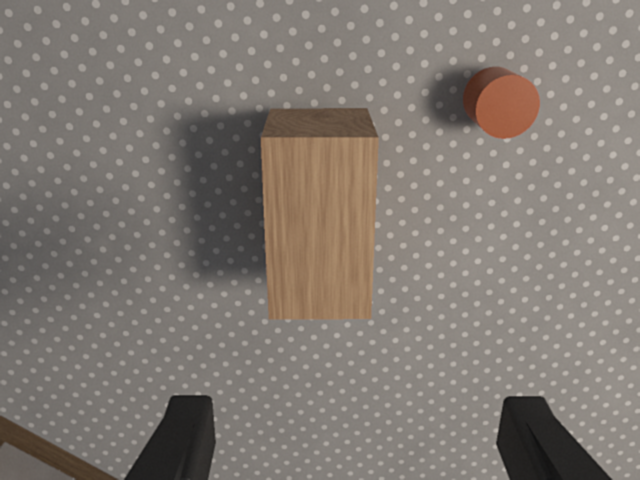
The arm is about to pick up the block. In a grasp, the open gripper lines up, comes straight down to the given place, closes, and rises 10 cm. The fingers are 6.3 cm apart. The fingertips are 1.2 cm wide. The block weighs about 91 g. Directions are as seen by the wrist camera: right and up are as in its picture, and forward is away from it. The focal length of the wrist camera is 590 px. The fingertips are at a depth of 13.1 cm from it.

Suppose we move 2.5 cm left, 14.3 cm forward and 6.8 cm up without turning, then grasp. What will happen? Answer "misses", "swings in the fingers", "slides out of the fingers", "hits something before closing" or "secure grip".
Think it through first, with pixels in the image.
Open fingertips: (214, 179) and (350, 180)
Their height above the table: -0.8 cm
Way in: a finger hits the block at (361, 245).
Answer: hits something before closing

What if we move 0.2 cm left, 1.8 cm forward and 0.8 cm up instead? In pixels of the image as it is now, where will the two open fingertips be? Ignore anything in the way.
(219, 368) and (470, 369)

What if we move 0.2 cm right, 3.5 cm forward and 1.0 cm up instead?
(244, 344) and (468, 345)
